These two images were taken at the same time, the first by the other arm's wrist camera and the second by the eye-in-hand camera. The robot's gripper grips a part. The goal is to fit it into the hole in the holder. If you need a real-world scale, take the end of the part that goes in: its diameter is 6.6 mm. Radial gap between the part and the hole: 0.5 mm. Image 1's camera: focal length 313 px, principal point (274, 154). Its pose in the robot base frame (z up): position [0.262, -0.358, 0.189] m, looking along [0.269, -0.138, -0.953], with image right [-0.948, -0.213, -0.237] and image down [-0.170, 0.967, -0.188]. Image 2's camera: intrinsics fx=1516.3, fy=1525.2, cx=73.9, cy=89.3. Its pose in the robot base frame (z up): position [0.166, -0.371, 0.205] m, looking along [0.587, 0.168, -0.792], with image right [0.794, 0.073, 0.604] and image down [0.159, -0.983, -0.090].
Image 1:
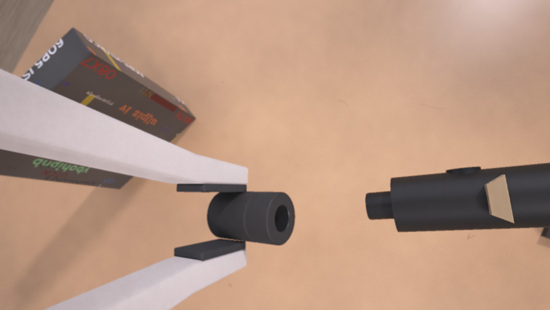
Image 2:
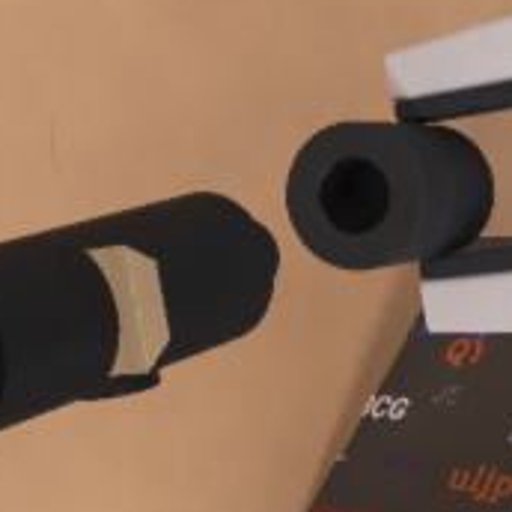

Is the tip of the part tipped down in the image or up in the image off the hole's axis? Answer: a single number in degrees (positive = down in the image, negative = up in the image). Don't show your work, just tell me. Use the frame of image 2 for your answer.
-6
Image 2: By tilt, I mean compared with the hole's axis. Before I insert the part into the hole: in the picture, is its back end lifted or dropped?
Dropped
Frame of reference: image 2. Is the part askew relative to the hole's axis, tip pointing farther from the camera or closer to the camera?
Closer
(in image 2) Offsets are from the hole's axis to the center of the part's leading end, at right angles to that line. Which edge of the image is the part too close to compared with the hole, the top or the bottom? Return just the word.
bottom
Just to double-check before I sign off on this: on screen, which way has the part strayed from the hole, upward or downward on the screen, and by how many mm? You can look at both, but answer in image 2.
Downward, 4 mm
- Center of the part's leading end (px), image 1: (368, 206)
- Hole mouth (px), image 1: (282, 218)
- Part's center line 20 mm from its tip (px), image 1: (461, 200)
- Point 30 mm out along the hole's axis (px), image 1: (389, 226)
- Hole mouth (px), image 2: (352, 195)
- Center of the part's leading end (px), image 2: (248, 254)
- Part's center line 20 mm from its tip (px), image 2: (110, 298)
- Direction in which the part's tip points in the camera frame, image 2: [0.62, -0.09, 0.78]
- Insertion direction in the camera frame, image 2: [0.53, 0.03, 0.84]
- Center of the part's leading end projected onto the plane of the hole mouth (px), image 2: (356, 239)
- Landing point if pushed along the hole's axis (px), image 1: (283, 202)
